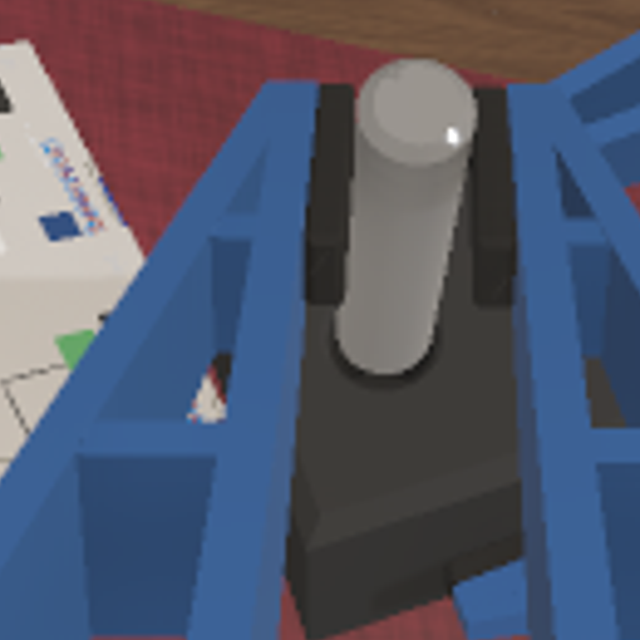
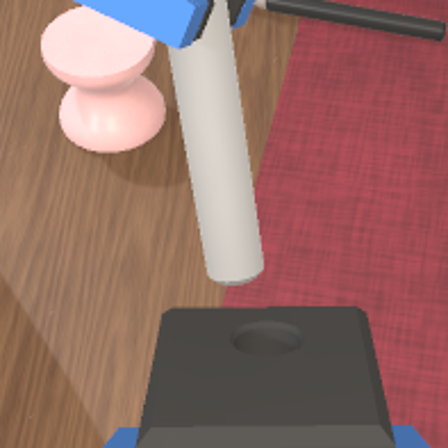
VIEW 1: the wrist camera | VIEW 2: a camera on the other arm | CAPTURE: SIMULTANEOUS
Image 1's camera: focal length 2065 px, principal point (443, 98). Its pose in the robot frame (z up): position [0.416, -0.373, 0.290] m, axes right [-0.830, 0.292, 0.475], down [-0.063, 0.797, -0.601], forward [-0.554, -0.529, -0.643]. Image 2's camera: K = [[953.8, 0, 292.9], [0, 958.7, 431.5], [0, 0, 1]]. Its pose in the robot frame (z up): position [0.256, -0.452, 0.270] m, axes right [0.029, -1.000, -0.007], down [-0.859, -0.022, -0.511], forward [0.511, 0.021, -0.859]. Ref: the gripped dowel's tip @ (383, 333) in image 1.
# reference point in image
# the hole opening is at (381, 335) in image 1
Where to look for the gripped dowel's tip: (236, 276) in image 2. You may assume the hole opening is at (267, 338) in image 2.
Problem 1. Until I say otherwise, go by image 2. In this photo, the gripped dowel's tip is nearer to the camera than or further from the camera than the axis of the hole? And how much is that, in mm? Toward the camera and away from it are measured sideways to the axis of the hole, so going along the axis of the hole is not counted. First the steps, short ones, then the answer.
Image 2: leading end at (236, 276), hole at (267, 338)
Image 1: leading end at (383, 333), hole at (381, 335)
Let g be the gap along the axis, d the offset away from image 2's camera, and s the offset to the right in image 2
s ≈ -3.7 mm
In image 2 it looks 7.6 mm out along the axis: 0.89 g + 0.45 d + 0.01 s = 7.6
In image 1 it looks 0.2 mm across the axis (right is positive): -0.92 d - 0.38 s = 0.2
Solving: g = 7.9 mm, d = 1.3 mm
=> Further, 1.3 mm
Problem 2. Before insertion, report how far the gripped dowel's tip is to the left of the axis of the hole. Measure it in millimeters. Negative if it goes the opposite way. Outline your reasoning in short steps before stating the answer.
Leading end at (236, 276), hole at (267, 338)
Gap along the axis ≈ 7.8 mm
Pushed straight in, it lands at (238, 333)
Its miss has a component of 28.8 px to the left
Scale that way ≈ 7.77 px/mm
Offset = 28.8 / 7.77 = 3.7 mm
=> 3.7
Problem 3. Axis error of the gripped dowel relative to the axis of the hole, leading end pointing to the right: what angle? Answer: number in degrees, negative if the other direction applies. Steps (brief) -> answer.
Leading end at (236, 276)
20 mm back along its center line: (210, 113)
If it were straight, that would be at (232, 112)
The difference has a component of 21.8 px to the left
At about 8.8 px/mm, that's 21.8 / 8.8 = 2.5 mm
Its rear end leans asin(2.5 / 20) = 7° that way, so its leading end points to the right
=> 7
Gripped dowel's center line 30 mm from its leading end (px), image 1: (409, 160)
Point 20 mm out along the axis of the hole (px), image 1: (387, 204)
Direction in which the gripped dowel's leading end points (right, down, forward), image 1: [-0.08, 0.46, 0.88]
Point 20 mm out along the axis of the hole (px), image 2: (266, 183)
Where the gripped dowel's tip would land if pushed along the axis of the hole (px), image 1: (381, 380)
